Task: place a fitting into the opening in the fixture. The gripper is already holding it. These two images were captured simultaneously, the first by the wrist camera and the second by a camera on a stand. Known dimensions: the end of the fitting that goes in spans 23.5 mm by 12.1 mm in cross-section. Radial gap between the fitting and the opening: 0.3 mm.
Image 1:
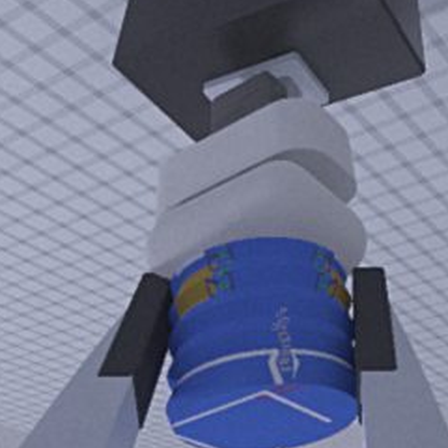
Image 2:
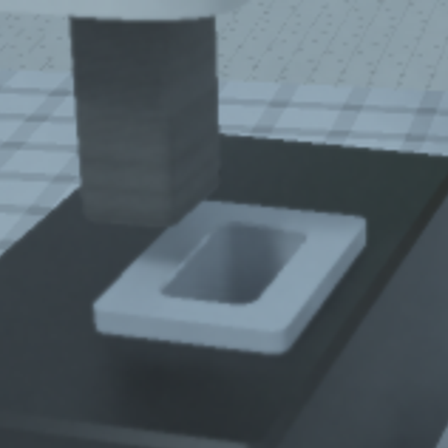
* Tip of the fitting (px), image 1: (249, 93)
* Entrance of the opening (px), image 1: (266, 96)
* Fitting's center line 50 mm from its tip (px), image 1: (256, 222)
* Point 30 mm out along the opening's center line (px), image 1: (261, 169)
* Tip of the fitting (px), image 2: (154, 202)
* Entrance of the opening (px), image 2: (236, 261)
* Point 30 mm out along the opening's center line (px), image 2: (218, 23)
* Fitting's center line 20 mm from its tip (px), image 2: (146, 38)
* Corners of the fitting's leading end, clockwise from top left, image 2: (82, 221), (137, 178), (220, 184), (172, 228)
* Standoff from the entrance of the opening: 6.8 mm
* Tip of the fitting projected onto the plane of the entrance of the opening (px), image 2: (159, 252)
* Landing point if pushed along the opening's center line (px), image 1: (250, 78)
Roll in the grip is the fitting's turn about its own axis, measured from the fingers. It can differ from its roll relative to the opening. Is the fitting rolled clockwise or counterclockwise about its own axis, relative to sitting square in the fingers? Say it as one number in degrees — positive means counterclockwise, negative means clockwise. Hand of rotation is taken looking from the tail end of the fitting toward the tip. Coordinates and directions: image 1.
+31
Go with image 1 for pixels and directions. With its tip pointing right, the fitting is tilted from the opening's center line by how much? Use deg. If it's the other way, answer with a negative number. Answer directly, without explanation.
-6
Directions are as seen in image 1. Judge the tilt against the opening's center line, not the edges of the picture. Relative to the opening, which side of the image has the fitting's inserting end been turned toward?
Left
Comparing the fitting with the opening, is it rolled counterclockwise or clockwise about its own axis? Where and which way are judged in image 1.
Counterclockwise
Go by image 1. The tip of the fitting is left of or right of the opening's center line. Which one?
Left
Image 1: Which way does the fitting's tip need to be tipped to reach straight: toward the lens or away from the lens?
Toward the lens, by 4°.
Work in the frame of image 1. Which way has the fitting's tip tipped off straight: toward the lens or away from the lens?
Away from the lens, by 4°.
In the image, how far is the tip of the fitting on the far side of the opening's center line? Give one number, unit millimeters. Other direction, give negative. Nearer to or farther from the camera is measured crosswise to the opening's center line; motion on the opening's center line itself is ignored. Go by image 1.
-8.8
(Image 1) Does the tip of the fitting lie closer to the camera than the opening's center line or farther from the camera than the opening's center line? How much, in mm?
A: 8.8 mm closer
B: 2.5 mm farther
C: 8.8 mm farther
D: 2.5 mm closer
A
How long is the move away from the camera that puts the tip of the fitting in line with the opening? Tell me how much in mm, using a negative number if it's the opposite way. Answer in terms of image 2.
-4.2
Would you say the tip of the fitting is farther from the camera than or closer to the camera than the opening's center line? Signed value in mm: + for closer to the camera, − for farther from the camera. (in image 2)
-4.2
